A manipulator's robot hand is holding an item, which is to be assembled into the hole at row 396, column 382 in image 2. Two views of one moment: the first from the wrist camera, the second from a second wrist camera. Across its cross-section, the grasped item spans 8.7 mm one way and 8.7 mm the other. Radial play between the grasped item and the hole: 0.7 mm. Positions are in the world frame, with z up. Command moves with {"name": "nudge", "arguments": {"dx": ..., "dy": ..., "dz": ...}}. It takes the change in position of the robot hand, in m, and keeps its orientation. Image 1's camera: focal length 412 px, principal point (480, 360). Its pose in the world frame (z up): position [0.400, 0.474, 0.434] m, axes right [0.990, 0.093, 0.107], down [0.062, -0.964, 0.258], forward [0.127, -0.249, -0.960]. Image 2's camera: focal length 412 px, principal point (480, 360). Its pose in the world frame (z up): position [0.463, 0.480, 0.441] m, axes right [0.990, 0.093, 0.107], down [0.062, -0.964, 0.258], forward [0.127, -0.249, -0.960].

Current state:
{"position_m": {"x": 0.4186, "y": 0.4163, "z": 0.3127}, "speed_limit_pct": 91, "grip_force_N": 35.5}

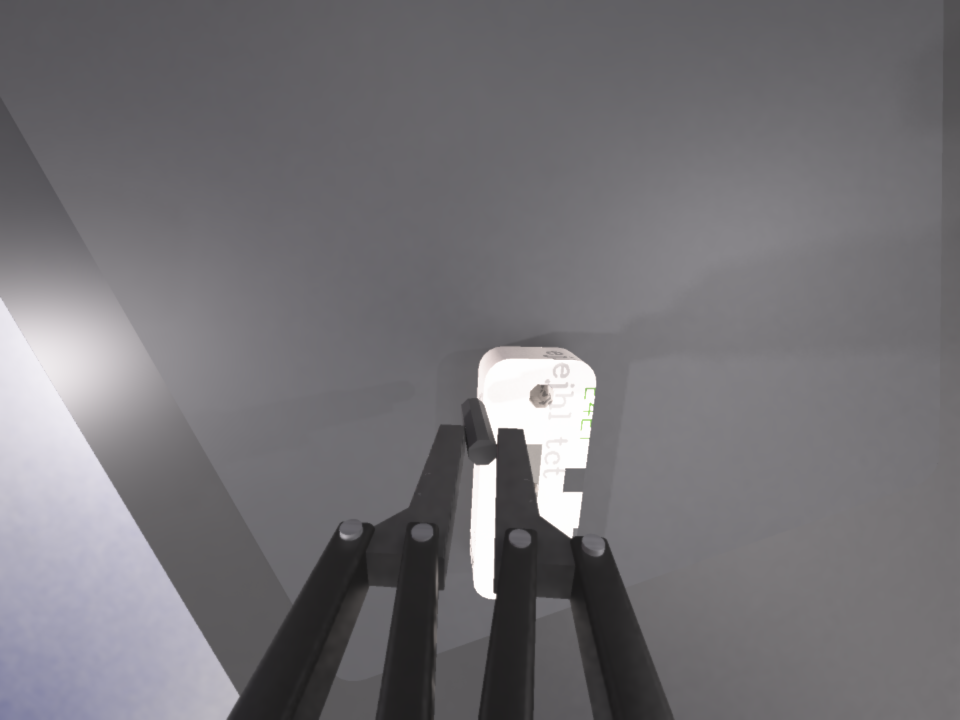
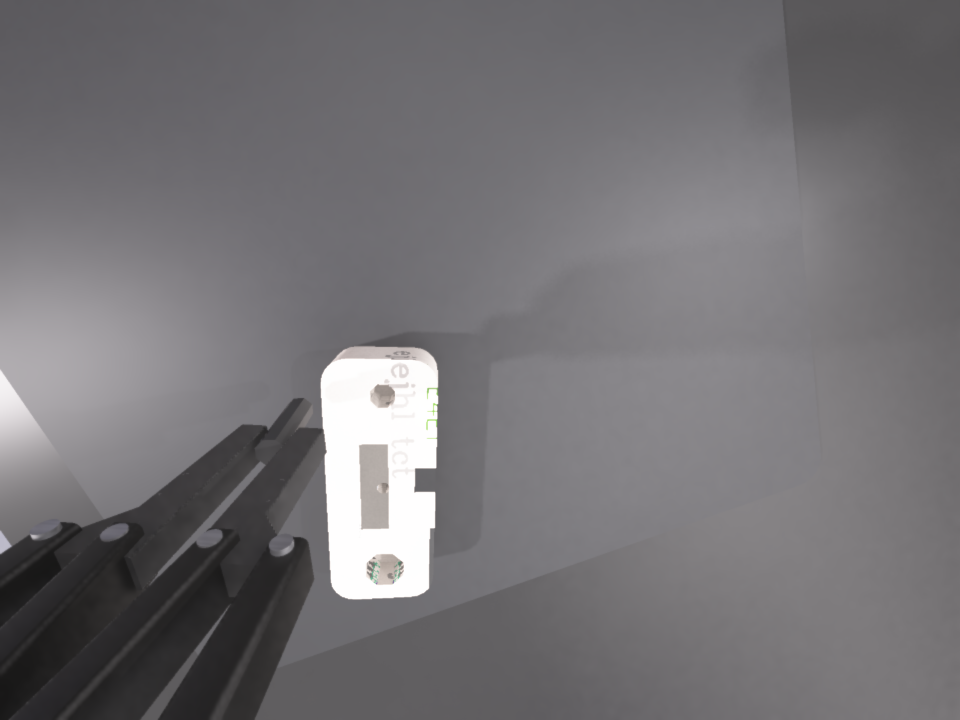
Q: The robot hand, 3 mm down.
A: {"name": "nudge", "arguments": {"dx": 0.0000, "dy": 0.0000, "dz": -0.0030}}
